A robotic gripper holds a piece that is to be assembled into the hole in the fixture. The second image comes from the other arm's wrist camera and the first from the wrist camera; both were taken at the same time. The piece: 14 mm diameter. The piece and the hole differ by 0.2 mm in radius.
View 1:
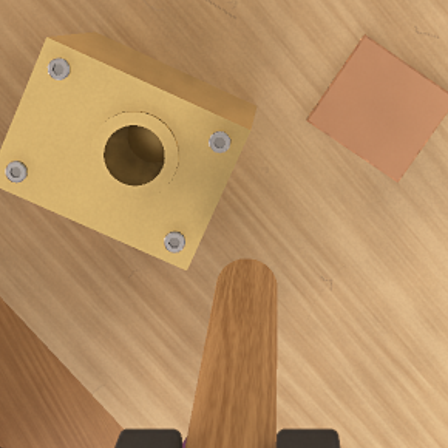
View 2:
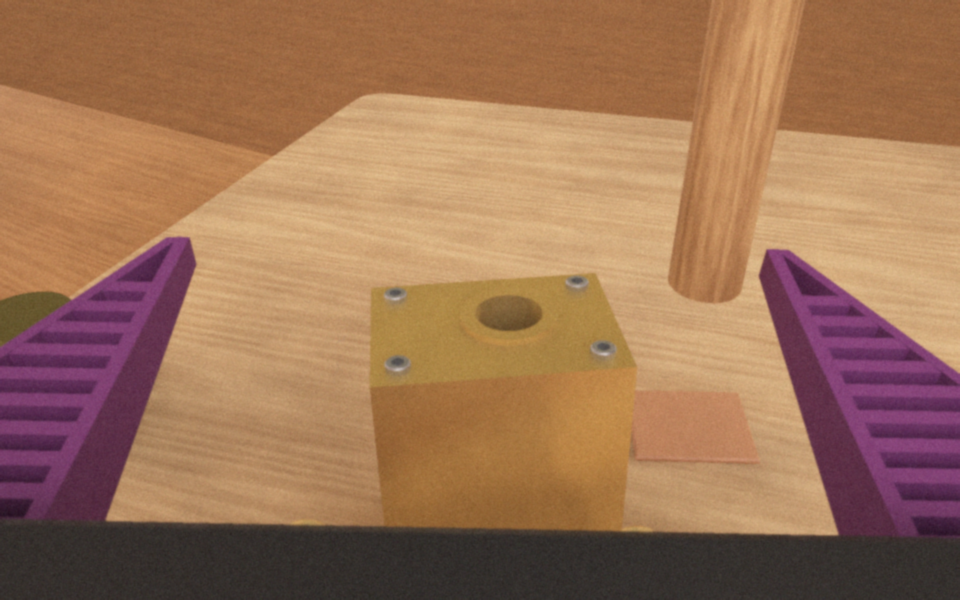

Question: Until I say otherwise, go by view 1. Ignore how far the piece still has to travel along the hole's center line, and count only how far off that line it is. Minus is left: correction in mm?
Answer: -27 mm

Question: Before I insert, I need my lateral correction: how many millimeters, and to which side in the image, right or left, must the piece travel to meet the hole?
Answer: 27 mm, left

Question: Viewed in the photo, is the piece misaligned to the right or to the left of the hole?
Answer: Right

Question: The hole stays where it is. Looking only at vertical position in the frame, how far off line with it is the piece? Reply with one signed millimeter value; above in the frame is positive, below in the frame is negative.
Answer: -28 mm

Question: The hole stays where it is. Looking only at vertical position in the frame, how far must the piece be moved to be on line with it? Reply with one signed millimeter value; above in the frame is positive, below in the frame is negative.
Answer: +28 mm

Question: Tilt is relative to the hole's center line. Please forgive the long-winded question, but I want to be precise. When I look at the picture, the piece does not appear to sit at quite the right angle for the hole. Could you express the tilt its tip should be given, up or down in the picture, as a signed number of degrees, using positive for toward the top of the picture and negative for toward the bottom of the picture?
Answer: -3.2°

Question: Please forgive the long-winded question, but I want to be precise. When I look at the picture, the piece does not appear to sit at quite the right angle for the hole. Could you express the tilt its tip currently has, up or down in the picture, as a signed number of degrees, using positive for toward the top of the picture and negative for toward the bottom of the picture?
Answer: +3.2°
